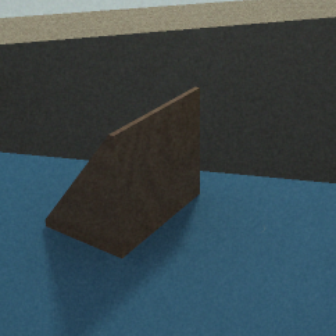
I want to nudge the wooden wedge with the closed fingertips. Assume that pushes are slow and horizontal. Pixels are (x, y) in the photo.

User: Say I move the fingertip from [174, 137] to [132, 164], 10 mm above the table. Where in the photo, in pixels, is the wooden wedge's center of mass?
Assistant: [135, 176]

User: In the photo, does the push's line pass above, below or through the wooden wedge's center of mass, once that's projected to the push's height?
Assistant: Above it

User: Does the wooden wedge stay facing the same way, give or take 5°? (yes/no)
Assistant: no
